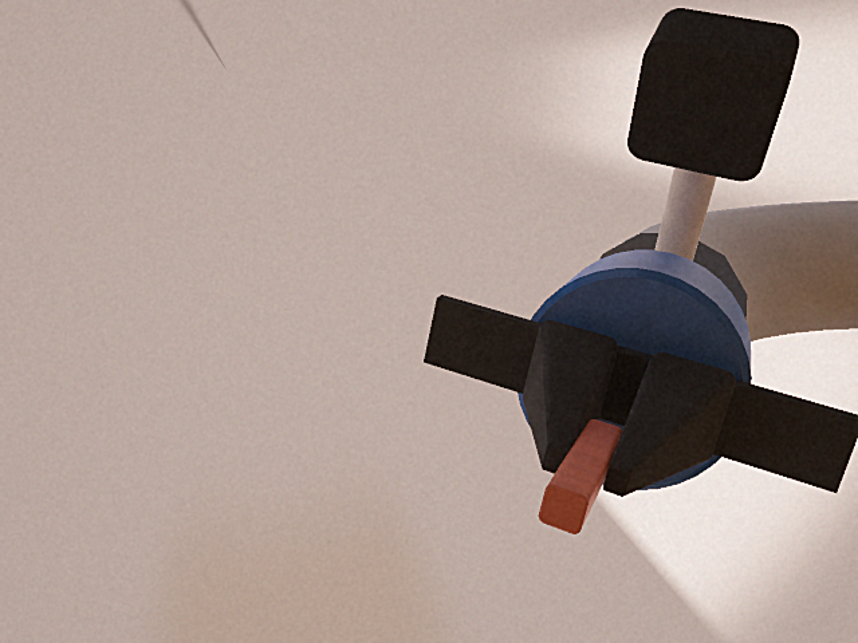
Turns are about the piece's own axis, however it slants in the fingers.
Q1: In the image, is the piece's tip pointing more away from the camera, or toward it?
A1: toward
